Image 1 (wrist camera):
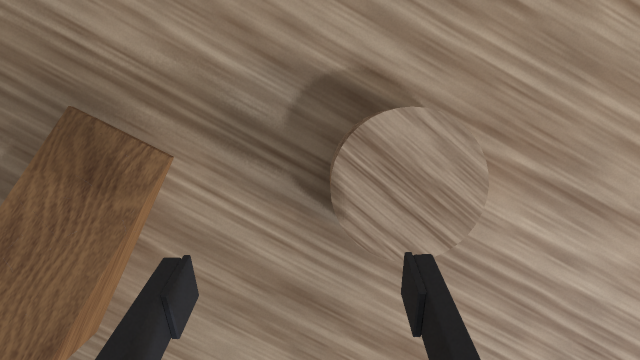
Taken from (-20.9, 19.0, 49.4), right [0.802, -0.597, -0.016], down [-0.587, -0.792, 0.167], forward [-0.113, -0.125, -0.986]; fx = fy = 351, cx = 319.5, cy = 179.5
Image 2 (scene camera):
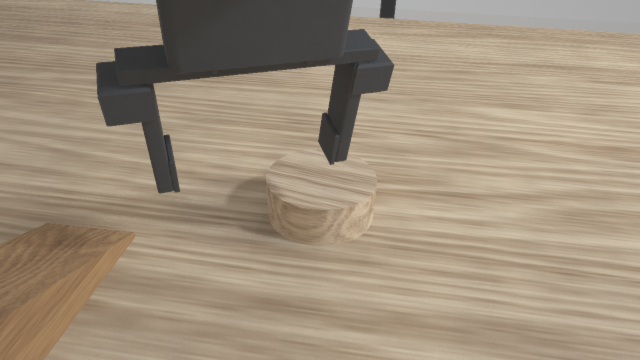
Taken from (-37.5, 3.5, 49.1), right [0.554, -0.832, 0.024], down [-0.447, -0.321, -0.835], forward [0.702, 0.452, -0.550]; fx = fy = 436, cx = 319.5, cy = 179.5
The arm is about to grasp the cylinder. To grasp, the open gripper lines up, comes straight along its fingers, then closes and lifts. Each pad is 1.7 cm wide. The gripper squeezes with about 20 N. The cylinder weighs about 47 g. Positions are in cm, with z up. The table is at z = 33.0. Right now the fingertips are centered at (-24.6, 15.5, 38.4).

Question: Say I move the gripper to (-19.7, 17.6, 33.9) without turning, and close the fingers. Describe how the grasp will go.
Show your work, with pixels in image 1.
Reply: Open fingertips: (288, 131) and (445, 128)
Their height above the table: 0.9 cm
Way in: a finger hits the cylinder at (462, 161).
Answer: A finger hits the cylinder on the way in.
